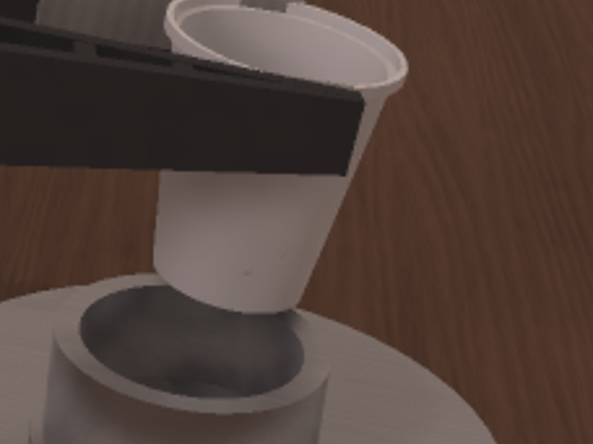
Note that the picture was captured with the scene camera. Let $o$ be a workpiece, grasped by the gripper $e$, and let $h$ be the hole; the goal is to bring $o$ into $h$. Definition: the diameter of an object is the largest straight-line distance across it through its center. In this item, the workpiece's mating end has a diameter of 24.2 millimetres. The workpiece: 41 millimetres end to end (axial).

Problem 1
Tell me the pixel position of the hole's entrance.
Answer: (191, 339)

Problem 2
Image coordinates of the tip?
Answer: (227, 274)

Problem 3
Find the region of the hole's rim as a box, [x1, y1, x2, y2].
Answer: [79, 285, 304, 399]

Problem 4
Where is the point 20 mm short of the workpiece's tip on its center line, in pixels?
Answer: (255, 161)

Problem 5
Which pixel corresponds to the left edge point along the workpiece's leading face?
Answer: (153, 256)

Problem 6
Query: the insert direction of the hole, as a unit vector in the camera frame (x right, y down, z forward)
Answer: [-0.09, 0.95, 0.31]

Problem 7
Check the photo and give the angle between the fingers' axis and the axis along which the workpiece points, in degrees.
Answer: 90 deg

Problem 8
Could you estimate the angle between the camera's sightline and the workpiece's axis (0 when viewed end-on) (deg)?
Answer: 65 deg

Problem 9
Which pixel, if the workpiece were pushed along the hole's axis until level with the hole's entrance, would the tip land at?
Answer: (225, 291)

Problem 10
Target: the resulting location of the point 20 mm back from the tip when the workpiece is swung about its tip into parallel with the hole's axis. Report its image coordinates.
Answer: (243, 160)

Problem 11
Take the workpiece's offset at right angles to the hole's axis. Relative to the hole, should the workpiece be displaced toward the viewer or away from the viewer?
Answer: Toward the viewer

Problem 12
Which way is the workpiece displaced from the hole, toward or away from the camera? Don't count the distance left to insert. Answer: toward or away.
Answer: away

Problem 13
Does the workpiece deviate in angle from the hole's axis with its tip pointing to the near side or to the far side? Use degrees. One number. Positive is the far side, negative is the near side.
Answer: -1

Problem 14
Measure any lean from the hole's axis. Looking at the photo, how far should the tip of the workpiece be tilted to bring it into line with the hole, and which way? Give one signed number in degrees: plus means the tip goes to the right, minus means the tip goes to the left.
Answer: 5°
